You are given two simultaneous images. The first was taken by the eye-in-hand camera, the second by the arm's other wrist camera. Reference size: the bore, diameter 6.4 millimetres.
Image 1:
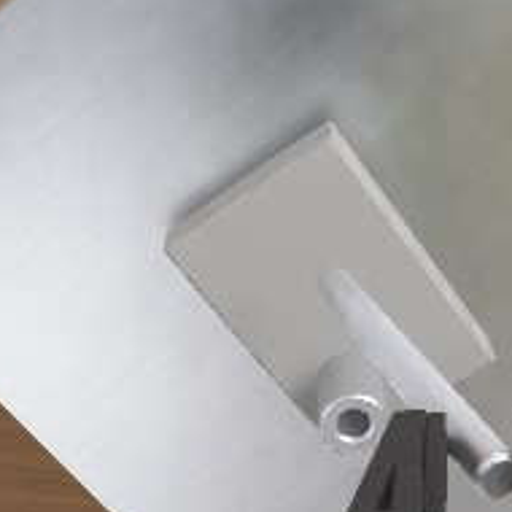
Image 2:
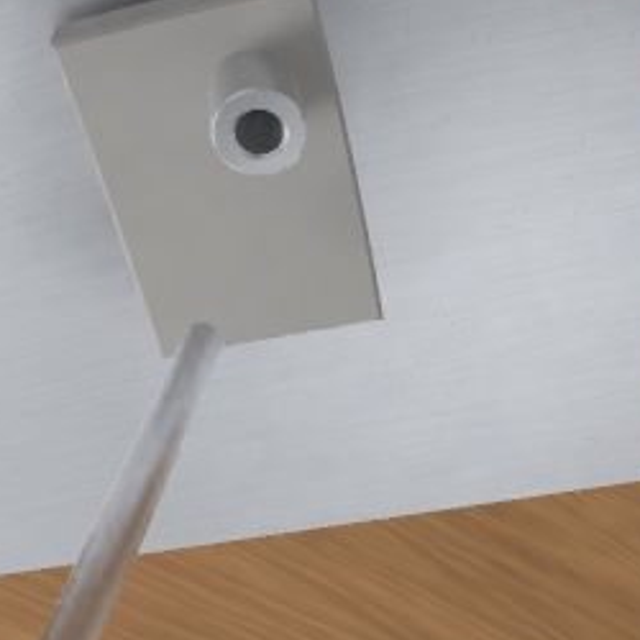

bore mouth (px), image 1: (354, 425)
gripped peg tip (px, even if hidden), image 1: (332, 283)
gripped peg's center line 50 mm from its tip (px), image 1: (435, 403)
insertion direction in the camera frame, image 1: [-0.17, -0.52, 0.84]
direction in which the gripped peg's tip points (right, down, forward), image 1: [-0.39, -0.40, 0.83]
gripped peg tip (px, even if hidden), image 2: (205, 337)
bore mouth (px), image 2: (259, 133)
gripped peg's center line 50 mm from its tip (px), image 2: (89, 595)
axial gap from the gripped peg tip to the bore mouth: 3 mm
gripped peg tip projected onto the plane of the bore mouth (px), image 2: (205, 325)
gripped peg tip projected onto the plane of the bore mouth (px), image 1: (331, 274)

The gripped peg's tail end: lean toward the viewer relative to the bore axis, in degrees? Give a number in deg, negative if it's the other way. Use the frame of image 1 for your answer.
6

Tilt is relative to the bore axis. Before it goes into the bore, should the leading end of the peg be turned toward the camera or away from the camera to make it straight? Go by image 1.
toward

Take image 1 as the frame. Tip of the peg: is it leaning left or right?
Left.

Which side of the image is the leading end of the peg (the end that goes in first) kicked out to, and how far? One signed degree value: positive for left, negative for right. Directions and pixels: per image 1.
13°

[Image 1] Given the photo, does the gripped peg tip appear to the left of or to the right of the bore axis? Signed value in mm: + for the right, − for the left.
-1

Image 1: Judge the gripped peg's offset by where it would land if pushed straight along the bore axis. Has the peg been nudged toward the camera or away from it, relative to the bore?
Toward it

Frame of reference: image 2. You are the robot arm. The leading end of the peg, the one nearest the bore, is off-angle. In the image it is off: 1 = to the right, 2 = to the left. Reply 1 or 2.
1

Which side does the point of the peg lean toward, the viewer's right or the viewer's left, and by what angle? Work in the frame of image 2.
The viewer's right, 14°

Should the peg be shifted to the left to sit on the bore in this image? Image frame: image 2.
No
